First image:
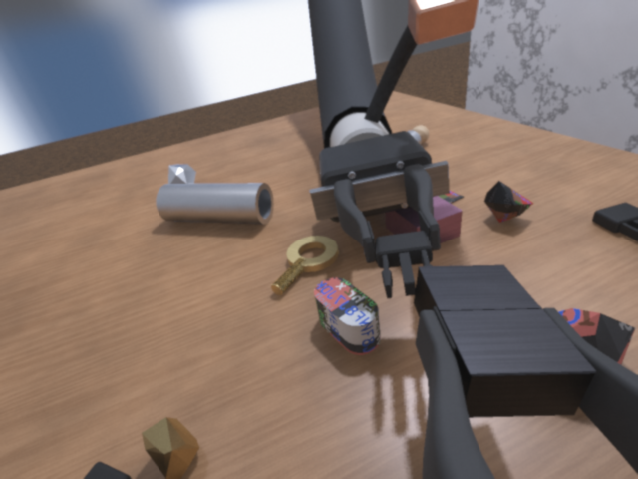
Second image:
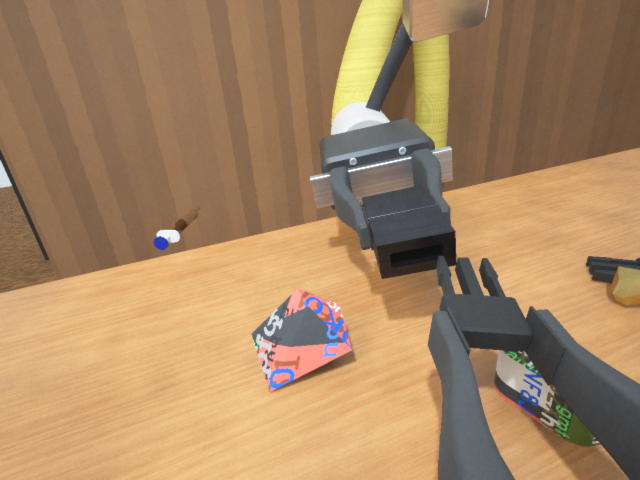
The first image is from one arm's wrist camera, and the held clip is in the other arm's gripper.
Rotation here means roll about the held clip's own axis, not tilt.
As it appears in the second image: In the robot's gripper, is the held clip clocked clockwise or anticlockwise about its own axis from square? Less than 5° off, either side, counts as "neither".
neither
